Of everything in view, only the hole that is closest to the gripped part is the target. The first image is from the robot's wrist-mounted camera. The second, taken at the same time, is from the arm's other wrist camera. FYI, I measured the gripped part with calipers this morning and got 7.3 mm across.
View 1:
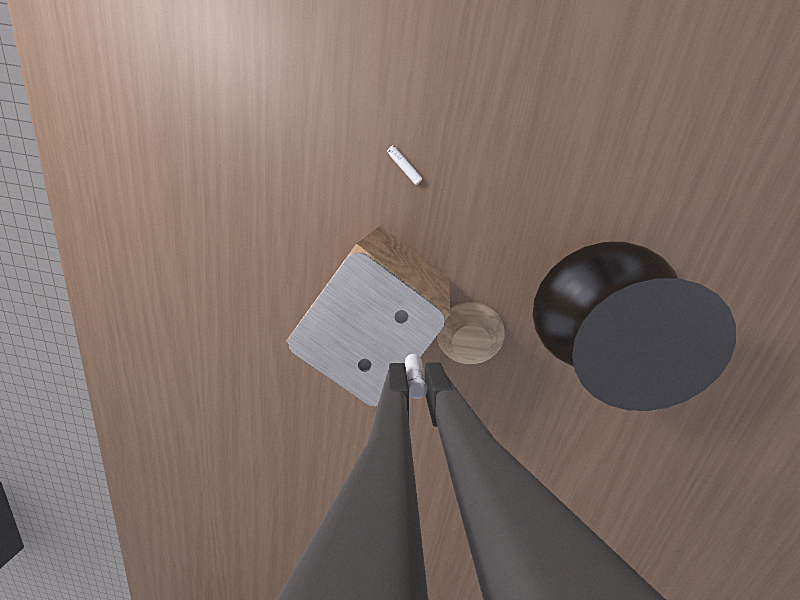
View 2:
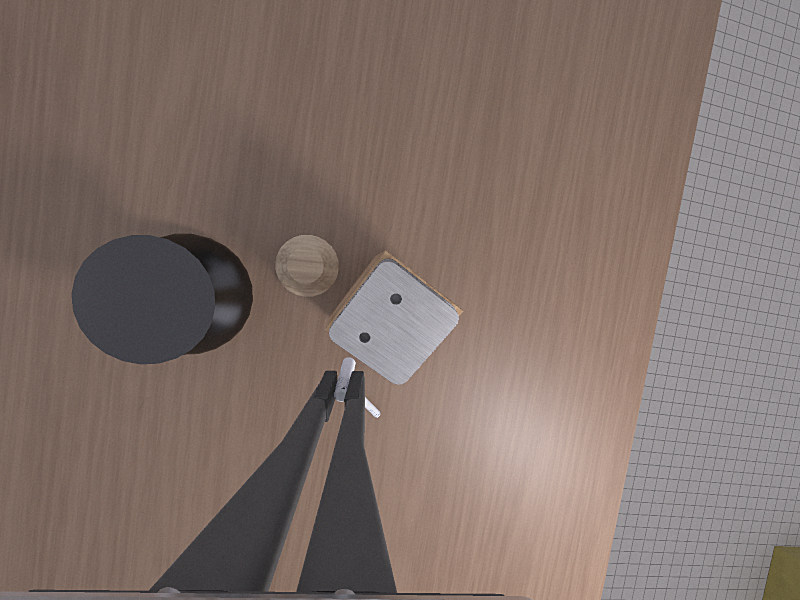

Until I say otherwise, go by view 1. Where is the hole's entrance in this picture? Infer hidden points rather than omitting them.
x=401, y=316
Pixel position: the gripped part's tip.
x=413, y=361
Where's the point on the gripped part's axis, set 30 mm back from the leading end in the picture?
x=416, y=385
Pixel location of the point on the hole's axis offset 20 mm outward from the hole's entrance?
x=402, y=323
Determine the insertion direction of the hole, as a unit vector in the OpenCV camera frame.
[-0.03, -0.14, 0.99]
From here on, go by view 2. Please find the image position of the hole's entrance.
x=364, y=337
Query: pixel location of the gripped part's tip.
x=349, y=362
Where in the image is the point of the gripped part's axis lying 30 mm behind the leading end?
x=342, y=391
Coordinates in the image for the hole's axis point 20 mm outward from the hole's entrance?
x=361, y=348
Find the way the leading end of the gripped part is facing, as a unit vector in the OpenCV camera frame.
[-0.03, -0.31, 0.95]
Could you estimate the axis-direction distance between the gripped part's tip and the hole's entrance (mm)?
58.7 mm
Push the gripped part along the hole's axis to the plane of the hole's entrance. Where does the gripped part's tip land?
x=360, y=326
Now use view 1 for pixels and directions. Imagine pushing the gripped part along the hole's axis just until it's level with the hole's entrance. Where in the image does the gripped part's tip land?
x=406, y=330
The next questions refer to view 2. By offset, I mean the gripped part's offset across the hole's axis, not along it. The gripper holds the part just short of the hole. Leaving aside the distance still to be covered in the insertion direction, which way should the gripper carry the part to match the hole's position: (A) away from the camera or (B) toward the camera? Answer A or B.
A
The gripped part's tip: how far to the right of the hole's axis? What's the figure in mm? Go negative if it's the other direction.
-5.4
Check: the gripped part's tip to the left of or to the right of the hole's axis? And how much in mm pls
left, 5.4 mm
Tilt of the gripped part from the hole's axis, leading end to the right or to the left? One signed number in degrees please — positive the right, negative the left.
-2
